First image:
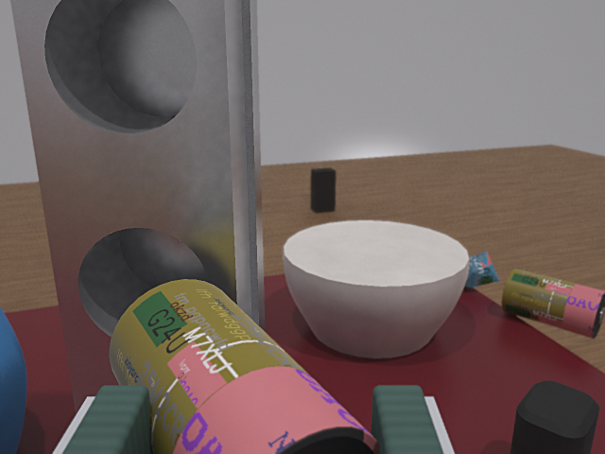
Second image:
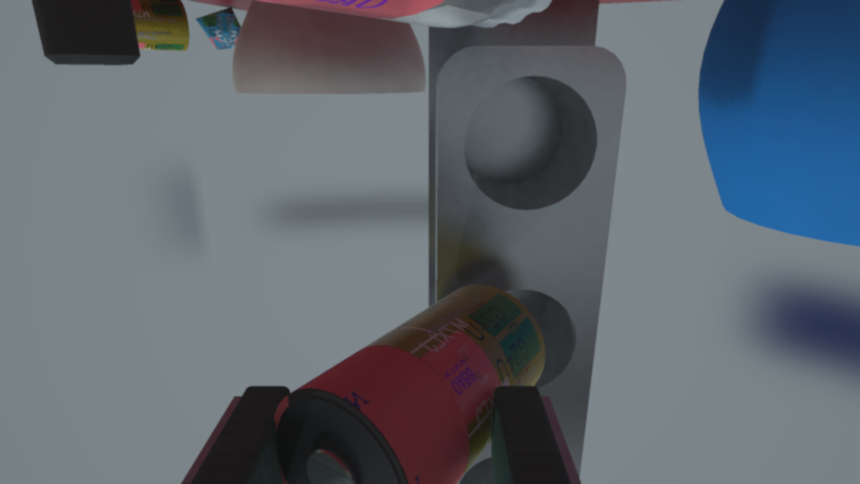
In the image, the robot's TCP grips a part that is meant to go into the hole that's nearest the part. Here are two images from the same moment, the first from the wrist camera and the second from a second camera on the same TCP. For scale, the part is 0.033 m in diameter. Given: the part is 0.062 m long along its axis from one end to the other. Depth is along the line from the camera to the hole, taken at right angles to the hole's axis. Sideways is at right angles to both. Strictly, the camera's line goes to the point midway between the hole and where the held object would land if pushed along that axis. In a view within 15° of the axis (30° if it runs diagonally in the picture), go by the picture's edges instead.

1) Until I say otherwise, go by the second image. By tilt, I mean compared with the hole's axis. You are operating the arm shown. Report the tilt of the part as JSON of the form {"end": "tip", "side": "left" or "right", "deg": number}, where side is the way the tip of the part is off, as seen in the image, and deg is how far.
{"end": "tip", "side": "right", "deg": 30}
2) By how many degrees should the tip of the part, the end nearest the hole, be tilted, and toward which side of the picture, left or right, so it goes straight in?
30° to the left
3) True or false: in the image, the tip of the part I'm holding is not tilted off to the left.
True
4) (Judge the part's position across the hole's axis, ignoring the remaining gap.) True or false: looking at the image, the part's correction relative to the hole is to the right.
True
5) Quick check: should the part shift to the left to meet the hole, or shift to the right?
It should shift to the right.
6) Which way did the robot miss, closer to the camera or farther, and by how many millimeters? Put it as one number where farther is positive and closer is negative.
-10.4 mm
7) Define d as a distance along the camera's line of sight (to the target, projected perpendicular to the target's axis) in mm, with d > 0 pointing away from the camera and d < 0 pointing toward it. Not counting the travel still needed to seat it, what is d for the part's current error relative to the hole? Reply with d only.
-10.4
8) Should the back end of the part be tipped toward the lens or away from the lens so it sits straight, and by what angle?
Away from the lens, 13°
